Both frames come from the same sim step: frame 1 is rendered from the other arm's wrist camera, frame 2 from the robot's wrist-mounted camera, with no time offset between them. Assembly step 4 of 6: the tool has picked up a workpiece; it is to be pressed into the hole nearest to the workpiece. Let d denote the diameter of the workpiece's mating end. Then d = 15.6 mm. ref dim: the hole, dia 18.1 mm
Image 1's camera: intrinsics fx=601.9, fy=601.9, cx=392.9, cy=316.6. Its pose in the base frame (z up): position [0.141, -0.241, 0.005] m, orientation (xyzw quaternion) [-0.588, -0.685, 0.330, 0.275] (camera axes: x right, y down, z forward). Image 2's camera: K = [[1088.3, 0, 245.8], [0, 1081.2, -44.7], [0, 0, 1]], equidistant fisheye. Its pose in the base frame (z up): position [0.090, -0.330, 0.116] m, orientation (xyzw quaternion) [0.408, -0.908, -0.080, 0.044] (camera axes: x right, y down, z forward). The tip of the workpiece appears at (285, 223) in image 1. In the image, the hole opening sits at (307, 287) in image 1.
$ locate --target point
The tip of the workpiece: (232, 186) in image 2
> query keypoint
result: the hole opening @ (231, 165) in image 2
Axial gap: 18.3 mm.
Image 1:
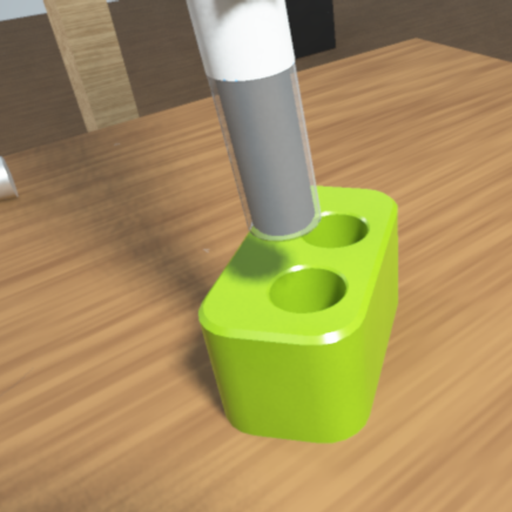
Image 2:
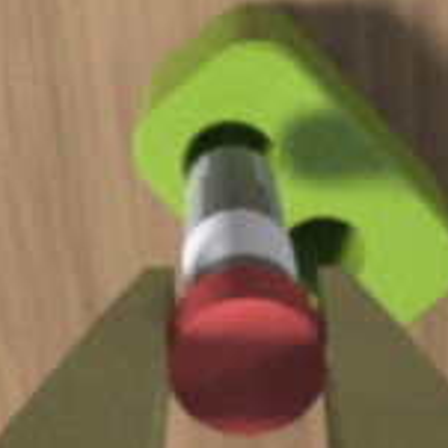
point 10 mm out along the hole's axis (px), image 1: (303, 251)
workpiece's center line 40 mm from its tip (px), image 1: (240, 21)
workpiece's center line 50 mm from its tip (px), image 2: (242, 310)
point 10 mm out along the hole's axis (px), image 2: (231, 185)
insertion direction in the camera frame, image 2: [-0.02, -0.18, 0.98]
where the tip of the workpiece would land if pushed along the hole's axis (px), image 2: (232, 149)
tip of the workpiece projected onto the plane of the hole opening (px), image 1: (295, 292)

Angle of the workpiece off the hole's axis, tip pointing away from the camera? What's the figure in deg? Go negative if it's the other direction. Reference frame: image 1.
0

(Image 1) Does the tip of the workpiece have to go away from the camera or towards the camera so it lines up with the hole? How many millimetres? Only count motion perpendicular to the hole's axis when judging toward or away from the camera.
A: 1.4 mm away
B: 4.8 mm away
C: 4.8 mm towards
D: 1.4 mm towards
A

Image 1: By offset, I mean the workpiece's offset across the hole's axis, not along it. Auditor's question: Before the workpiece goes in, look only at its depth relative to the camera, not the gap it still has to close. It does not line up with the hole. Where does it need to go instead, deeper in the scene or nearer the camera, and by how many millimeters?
Deeper in the scene, 1.4 mm

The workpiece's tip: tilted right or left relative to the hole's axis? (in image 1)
right

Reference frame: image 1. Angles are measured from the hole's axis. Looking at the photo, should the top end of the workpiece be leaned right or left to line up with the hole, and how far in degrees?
Right, 4°

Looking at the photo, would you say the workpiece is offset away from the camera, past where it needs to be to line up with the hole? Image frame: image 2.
No

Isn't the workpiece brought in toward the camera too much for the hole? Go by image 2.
Yes

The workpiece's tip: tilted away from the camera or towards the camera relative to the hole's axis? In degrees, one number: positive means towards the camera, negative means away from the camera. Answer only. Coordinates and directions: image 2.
-3
